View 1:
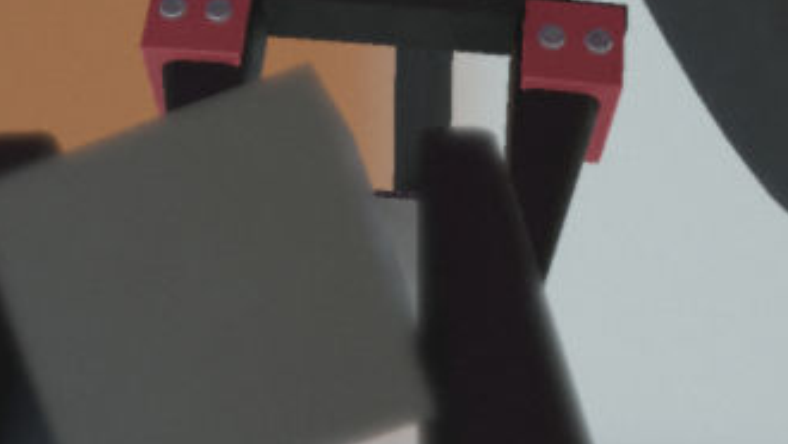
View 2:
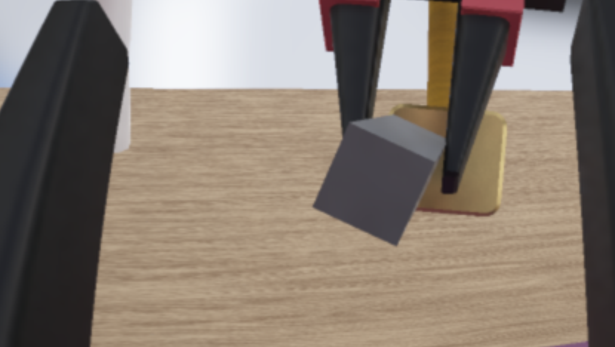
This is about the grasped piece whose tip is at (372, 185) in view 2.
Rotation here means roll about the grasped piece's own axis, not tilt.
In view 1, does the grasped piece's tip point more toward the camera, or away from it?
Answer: Away
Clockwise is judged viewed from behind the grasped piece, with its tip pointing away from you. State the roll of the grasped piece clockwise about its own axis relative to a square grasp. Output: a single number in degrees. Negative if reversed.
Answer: -19.5
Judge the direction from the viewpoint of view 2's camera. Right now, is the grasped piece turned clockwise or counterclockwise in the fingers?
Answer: Clockwise
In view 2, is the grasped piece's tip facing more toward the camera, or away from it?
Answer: Toward
